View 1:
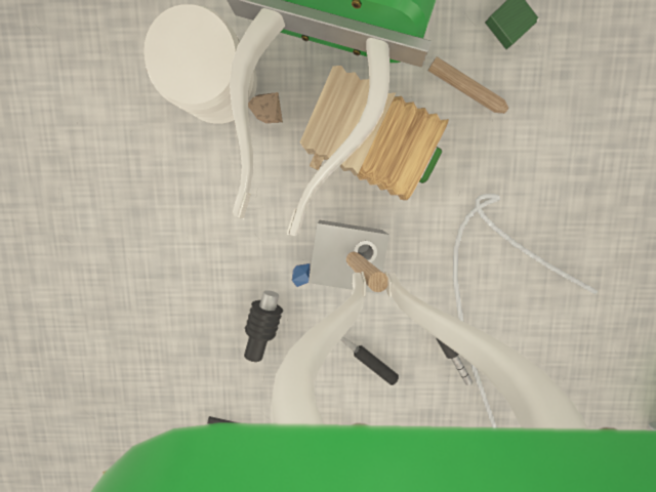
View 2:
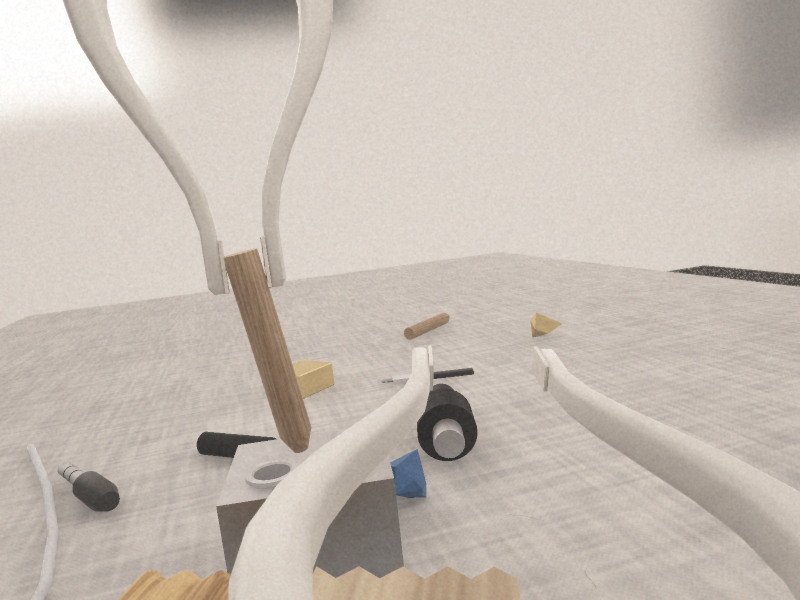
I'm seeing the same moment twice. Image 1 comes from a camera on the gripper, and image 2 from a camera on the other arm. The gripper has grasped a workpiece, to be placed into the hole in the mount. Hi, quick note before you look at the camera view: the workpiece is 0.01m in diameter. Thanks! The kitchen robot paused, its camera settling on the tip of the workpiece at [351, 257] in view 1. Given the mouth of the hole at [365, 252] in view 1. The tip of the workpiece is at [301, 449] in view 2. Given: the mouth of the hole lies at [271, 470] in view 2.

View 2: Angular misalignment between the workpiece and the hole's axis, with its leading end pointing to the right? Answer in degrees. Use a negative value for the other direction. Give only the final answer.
8.6
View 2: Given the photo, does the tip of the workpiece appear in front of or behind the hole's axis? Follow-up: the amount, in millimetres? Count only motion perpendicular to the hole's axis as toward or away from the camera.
3 mm behind
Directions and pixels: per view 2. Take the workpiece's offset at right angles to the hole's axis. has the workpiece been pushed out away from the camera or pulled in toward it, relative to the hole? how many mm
pushed out away from the camera, 3 mm
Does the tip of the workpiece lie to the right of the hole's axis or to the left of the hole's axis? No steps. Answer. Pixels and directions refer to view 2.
Right
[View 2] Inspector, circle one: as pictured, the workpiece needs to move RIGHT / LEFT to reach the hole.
Left
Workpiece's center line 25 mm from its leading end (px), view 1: [360, 265]
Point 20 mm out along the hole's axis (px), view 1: [368, 258]
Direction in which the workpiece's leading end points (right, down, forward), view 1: [-0.13, -0.15, 0.98]
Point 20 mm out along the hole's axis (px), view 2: [262, 407]
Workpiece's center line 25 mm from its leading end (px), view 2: [277, 374]
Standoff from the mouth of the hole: 4 mm
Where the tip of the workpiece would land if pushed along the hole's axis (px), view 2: [302, 460]
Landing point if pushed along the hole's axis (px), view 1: [351, 256]
